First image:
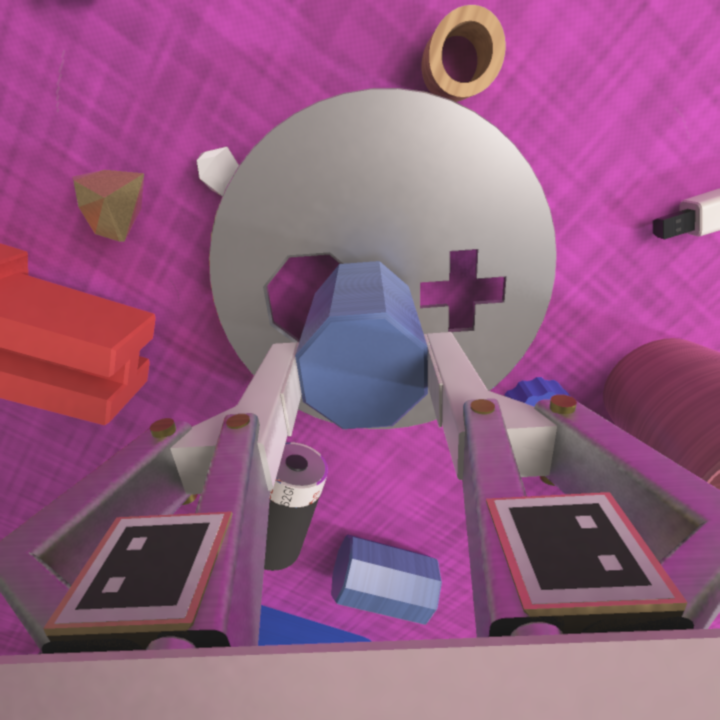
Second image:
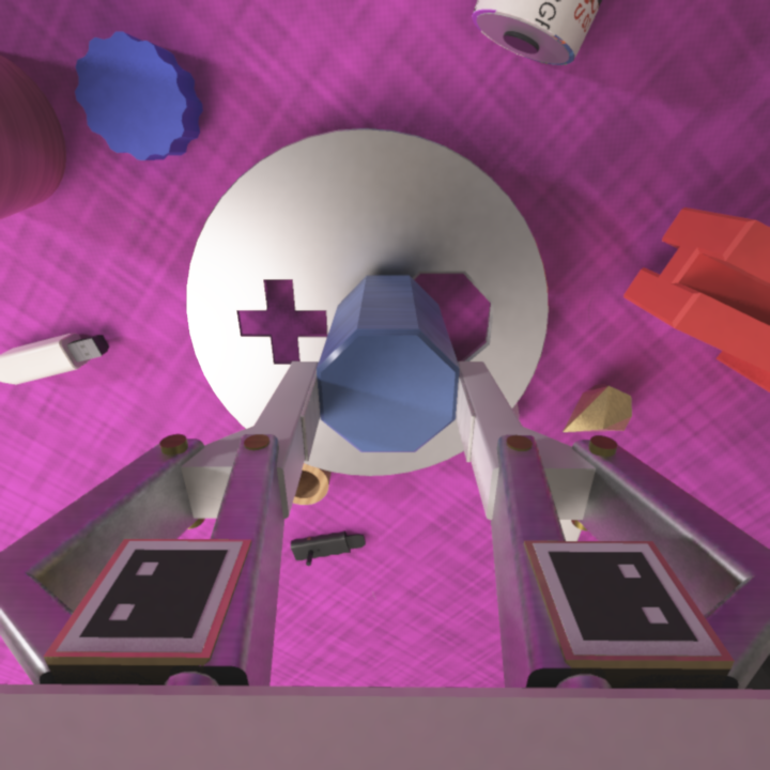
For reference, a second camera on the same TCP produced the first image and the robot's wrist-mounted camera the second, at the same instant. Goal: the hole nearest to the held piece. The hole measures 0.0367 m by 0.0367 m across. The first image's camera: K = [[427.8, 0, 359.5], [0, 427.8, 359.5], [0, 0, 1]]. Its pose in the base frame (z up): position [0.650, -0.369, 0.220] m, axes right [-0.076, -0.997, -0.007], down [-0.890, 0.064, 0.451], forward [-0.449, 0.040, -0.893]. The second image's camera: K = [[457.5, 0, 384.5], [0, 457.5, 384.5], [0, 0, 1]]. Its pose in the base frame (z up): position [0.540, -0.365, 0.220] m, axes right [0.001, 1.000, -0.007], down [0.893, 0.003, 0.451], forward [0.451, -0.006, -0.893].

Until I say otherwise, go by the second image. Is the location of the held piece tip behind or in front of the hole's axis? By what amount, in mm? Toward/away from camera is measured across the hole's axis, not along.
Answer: in front, 4.7 mm

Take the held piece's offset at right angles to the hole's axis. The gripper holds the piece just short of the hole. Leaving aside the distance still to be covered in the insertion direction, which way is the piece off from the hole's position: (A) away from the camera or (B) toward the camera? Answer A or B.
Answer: B

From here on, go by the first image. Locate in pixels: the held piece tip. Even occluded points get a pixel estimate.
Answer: (363, 307)

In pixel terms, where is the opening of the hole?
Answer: (315, 302)

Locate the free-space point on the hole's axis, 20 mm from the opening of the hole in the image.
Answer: (309, 321)

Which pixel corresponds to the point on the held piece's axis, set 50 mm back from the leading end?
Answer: (363, 367)

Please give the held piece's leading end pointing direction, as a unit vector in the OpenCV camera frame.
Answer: [0.01, -0.45, 0.89]

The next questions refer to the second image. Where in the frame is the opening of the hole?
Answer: (439, 324)

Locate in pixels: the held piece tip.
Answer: (388, 323)

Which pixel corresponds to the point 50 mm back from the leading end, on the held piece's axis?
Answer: (387, 387)

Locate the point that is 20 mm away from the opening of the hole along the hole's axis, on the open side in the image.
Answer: (445, 344)

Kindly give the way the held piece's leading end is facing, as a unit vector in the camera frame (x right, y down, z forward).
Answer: [0.01, -0.45, 0.89]

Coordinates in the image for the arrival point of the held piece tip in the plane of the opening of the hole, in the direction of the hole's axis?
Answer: (388, 319)

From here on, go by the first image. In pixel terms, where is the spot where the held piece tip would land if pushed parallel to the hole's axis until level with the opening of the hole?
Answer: (363, 303)

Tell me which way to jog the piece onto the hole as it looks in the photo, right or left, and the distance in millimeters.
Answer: Left, 18.7 millimeters

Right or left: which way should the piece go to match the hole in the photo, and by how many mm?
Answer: Left, 18.7 mm
